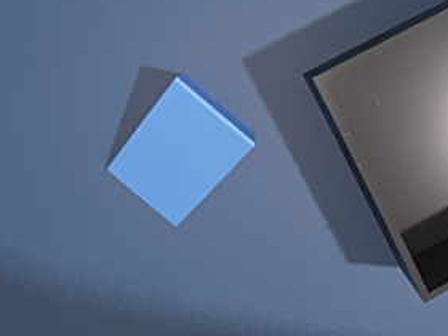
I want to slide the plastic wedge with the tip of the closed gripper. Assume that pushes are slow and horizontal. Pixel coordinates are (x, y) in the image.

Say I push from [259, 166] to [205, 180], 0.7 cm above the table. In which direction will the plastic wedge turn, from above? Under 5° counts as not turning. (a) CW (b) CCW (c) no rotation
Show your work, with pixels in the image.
In the image, it goes mostly left.
The center of mass is at [188, 141].
The push's line passes below the center of mass.
Pushing left, below the center of mass, turns it clockwise.
Answer: a
